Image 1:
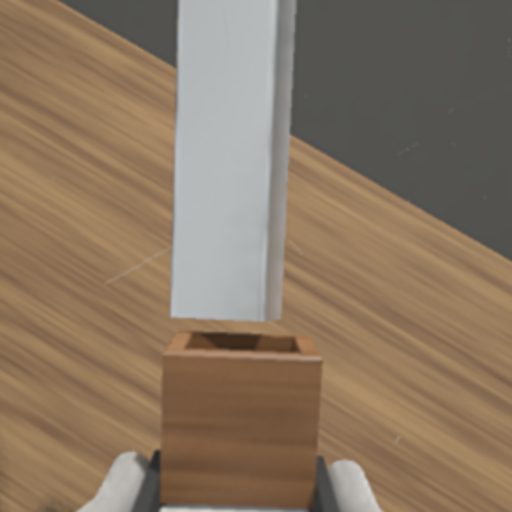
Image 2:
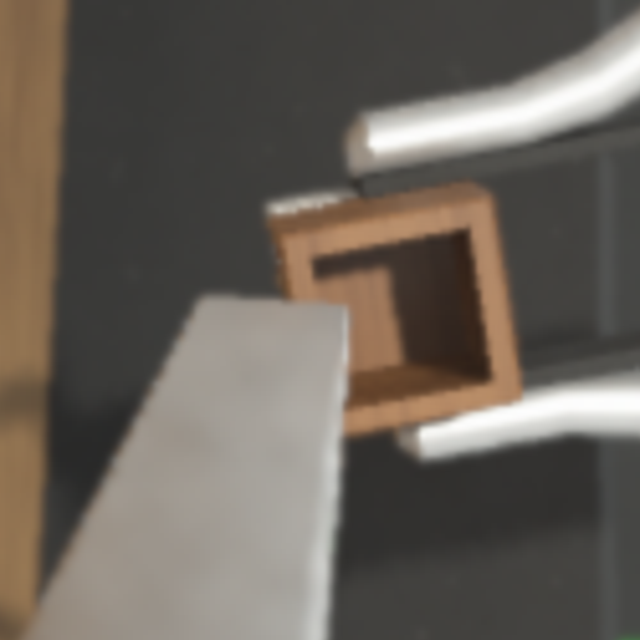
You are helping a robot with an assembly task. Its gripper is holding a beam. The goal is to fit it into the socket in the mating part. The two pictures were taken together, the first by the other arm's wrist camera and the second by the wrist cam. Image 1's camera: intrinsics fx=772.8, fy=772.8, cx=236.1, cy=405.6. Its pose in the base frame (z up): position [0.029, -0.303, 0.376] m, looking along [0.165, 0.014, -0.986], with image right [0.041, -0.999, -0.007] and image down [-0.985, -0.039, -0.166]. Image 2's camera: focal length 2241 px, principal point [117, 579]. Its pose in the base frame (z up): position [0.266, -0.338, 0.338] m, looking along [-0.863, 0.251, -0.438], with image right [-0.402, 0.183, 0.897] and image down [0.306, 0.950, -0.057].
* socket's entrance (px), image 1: [243, 342]
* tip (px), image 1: [227, 318]
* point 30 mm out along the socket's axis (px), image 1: [251, 121]
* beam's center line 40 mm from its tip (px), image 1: [237, 55]
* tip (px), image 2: [269, 375]
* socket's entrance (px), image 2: [402, 320]
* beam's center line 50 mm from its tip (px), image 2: [237, 494]
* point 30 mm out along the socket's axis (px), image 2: [437, 372]
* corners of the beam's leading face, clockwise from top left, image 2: [196, 296], [350, 304], [340, 454], [189, 444]
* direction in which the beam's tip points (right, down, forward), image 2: [0.11, -0.27, 0.96]
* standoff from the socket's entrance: 2 mm
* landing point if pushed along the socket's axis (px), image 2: [268, 372]
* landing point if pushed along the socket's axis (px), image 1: [227, 329]
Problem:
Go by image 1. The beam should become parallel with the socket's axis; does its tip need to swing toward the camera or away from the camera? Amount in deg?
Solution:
away, 5°
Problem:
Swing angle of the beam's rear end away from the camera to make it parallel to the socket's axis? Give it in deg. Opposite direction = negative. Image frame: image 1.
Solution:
-5
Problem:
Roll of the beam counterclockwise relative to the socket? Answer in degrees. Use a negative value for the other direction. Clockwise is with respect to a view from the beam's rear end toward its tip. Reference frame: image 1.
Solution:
-13
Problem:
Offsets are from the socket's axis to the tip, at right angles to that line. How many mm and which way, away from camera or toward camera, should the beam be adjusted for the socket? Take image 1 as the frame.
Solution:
14 mm toward the camera.
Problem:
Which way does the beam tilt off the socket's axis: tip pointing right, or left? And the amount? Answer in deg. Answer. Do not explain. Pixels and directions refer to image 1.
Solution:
0°
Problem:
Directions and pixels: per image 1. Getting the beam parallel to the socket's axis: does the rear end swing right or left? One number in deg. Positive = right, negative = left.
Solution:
0
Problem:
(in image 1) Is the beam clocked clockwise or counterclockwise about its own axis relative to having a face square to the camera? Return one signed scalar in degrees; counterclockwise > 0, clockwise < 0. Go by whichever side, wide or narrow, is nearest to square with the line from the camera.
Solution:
-15
